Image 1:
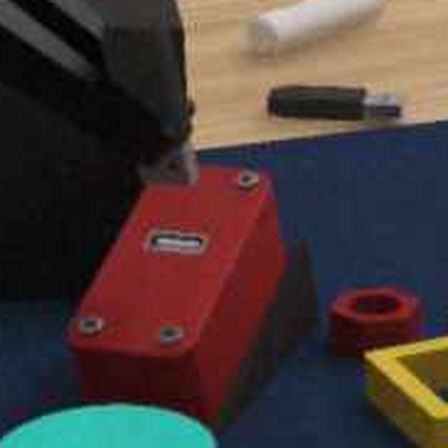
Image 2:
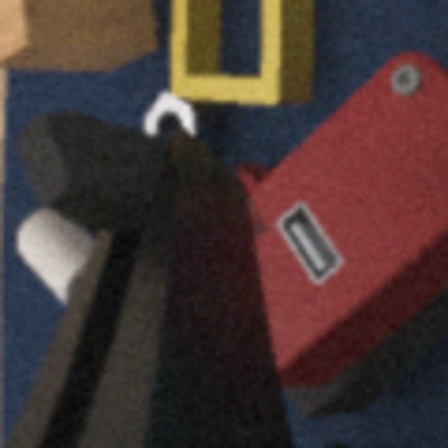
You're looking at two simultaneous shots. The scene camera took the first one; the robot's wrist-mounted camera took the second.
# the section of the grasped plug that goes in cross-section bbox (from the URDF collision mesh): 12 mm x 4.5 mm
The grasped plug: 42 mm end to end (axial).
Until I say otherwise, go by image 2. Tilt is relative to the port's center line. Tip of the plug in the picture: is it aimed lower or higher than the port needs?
higher

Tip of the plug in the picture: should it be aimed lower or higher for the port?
lower

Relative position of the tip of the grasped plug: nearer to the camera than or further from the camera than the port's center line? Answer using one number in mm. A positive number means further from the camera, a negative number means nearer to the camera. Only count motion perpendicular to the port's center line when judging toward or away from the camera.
1.4

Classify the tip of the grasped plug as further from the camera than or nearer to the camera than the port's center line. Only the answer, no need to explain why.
Further

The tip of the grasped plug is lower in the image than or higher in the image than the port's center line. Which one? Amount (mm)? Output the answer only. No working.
3.3 mm higher

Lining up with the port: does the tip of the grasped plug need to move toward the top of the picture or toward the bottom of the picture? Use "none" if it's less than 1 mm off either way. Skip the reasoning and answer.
Down

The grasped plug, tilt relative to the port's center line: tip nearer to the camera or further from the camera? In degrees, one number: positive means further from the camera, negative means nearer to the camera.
1
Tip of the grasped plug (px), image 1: (170, 179)
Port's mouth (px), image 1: (175, 242)
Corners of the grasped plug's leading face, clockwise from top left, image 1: (149, 170), (200, 176), (191, 189), (141, 182)
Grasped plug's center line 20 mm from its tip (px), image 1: (151, 105)
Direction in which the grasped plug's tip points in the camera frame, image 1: [0.09, 0.73, 0.68]
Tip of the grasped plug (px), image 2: (241, 204)
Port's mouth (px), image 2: (309, 242)
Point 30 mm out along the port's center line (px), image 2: (203, 218)
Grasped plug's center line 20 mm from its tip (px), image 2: (158, 186)
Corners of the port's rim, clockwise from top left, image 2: (279, 223), (301, 204), (340, 262), (317, 281)
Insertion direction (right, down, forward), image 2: [0.55, 0.29, 0.78]
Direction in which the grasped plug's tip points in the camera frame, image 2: [0.54, 0.26, 0.80]
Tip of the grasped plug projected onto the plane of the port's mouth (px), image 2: (307, 221)
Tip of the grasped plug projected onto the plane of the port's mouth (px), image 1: (186, 248)
